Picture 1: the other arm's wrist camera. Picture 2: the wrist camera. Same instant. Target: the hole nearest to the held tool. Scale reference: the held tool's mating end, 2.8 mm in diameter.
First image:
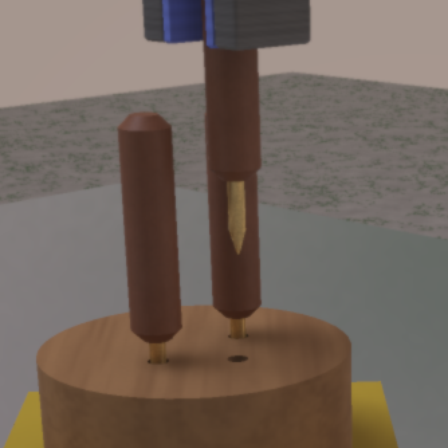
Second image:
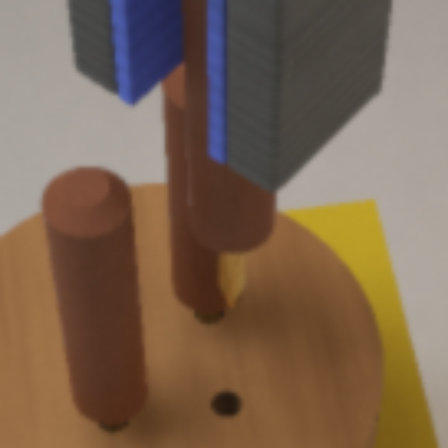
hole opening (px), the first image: (237, 358)
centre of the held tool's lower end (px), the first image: (238, 254)
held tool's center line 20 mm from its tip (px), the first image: (233, 133)
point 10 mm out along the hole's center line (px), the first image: (235, 302)
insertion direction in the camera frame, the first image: [0.00, 0.94, 0.34]
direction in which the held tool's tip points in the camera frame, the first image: [0.00, 0.94, 0.34]
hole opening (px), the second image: (226, 404)
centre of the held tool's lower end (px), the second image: (231, 305)
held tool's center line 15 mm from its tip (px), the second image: (232, 216)
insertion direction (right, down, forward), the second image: [0.00, 0.46, 0.89]
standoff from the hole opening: 18 mm
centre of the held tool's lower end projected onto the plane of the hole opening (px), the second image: (231, 395)
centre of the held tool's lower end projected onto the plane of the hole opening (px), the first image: (242, 356)
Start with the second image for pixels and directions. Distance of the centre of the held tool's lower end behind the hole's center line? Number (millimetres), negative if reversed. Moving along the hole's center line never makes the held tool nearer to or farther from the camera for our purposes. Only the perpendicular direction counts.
1
